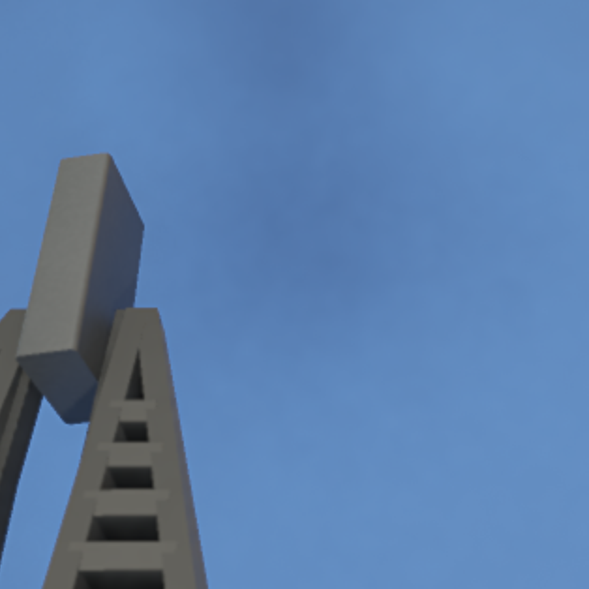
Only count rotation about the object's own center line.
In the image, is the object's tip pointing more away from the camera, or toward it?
away
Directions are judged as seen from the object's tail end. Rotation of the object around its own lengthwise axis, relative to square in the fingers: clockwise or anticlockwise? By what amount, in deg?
anticlockwise, 7°
